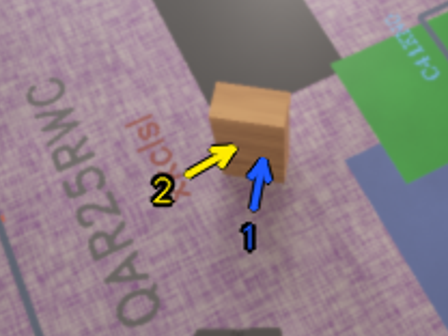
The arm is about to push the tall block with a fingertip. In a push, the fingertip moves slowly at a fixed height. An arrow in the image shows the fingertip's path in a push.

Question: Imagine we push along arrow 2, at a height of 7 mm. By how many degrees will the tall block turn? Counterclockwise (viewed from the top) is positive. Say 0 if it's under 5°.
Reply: -18

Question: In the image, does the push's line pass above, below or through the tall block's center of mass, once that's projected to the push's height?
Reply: Above it

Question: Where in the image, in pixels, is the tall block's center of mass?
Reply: (253, 137)

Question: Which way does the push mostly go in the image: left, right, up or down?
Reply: right

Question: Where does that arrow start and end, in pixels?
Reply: From (188, 174) to (232, 149)
